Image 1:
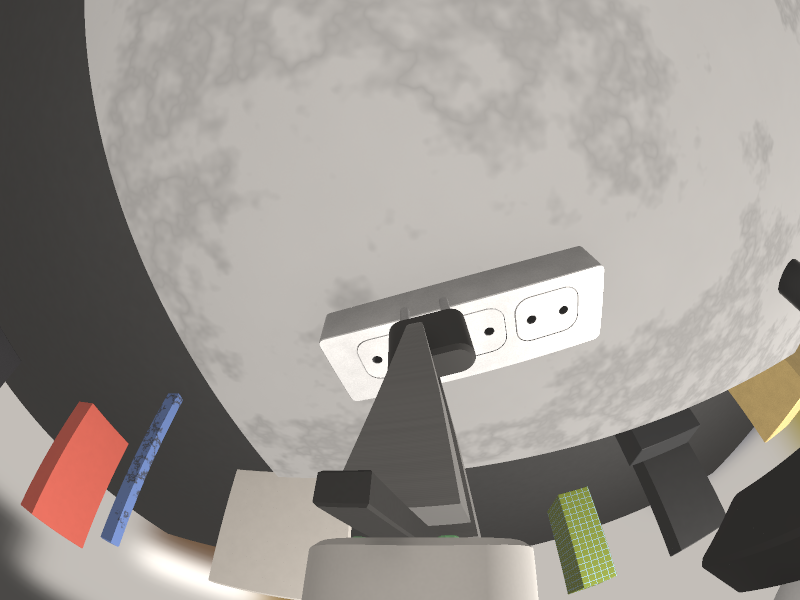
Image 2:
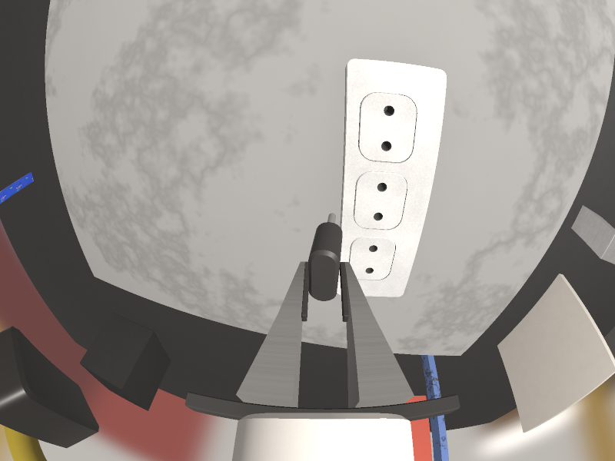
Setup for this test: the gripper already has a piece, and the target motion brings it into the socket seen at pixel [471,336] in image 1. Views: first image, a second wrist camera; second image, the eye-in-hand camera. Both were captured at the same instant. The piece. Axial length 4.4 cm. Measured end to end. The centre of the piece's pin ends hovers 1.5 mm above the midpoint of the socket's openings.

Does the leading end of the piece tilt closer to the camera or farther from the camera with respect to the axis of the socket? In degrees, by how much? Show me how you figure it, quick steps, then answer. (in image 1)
If it were straight, the piece would be seen about 34° from end-on
It's seen about 31° from end-on
Its back end leans 34 - 31 = 3° closer to the camera, so its leading end points farther from the camera
Answer: 3° farther

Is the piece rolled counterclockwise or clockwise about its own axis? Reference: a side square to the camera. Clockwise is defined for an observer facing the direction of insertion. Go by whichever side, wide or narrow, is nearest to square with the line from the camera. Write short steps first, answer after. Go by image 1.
Across its leading end, its midline runs from (400, 311) to (447, 299)
Square to the camera, that would run from (399, 308) to (448, 302)
So it's rolled about 8° counterclockwise
Answer: Counterclockwise

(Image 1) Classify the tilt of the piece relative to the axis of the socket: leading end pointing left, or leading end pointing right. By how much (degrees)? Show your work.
Leading end at (423, 305)
30 mm back along its center line: (429, 343)
If it were straight, that would be at (429, 346)
The difference has a component of 0.0 px right
At about 2.5 px/mm, that's 0.0 / 2.5 = 0.0 mm
Its back end leans asin(0.0 / 30) = 0° that way
Answer: 0°

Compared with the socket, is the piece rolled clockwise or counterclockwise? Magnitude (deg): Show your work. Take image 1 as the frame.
Across its leading end, its midline runs from (400, 311) to (447, 299)
Matched to the socket, that would run from (400, 311) to (447, 299)
So it's rolled about 0°
Answer: 0°

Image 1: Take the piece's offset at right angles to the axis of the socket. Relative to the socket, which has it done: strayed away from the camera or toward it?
toward

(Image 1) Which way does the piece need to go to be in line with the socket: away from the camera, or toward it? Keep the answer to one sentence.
It needs to go away from the camera.
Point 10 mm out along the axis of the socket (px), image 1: (475, 348)
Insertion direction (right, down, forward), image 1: [-0.02, -0.54, 0.84]
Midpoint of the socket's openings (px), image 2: (380, 202)
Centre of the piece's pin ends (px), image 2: (331, 229)
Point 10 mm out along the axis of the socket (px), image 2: (382, 210)
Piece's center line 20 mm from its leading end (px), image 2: (328, 249)
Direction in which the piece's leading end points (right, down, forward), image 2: [0.17, -0.54, 0.83]
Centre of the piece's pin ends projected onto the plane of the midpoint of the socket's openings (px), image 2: (331, 228)
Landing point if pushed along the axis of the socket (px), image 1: (423, 303)
